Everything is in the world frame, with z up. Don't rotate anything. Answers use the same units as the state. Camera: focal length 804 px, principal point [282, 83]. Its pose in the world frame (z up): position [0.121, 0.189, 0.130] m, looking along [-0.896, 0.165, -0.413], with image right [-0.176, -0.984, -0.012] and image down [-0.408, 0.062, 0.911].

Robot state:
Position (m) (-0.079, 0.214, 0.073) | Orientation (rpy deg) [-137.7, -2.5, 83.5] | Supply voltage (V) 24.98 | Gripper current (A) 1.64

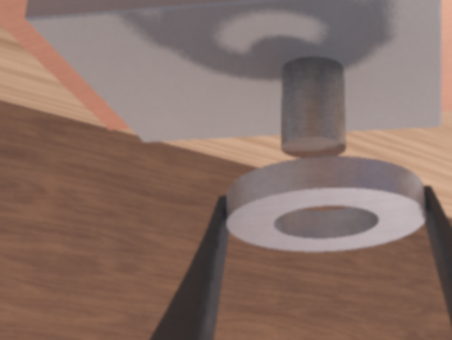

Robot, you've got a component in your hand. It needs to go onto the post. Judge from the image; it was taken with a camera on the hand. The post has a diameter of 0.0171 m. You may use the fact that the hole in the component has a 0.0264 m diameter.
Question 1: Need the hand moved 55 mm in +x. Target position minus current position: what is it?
(0.055, 0.000, 0.000)

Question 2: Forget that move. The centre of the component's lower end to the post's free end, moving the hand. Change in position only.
(0.000, 0.003, -0.012)
